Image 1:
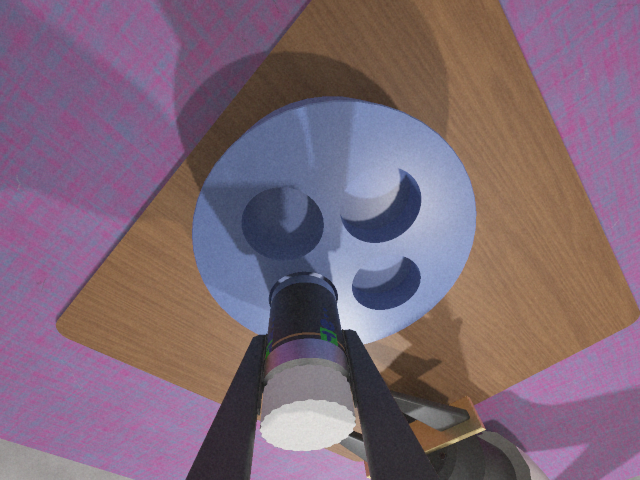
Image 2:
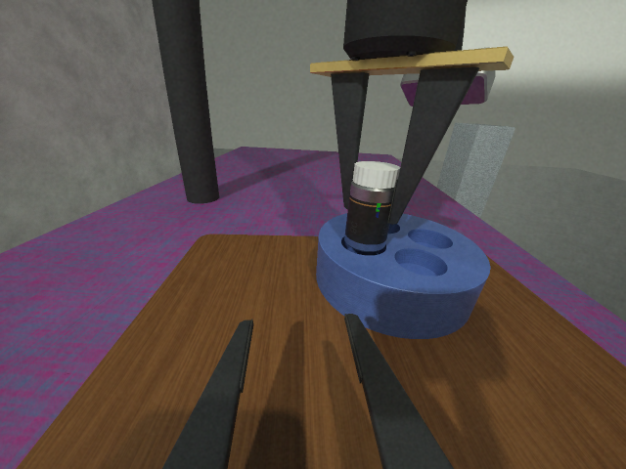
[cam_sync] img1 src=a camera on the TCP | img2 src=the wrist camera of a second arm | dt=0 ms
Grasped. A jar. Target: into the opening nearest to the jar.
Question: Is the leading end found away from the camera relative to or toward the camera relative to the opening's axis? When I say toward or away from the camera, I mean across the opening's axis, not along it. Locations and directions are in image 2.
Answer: Away

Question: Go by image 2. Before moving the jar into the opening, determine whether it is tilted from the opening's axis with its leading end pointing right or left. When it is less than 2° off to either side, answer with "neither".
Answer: neither

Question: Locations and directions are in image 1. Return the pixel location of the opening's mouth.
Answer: [303, 299]

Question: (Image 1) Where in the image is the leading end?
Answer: [303, 298]

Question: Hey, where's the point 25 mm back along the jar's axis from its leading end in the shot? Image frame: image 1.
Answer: [305, 335]

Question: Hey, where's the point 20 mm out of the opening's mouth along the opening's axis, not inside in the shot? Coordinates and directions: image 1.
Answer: [304, 328]

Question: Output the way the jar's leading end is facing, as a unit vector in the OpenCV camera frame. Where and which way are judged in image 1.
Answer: [-0.08, -0.49, 0.87]

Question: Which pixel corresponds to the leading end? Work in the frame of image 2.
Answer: [364, 242]

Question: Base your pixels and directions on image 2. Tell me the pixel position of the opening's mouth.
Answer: [363, 243]

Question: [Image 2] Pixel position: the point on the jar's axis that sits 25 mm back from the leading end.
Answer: [369, 215]

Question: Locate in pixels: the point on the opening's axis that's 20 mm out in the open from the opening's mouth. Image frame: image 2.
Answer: [367, 221]

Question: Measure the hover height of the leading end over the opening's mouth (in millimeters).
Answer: 0.2

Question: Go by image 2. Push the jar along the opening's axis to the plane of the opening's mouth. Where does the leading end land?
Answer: [364, 243]

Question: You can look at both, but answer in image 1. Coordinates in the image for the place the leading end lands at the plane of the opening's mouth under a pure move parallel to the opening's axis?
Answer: [303, 298]
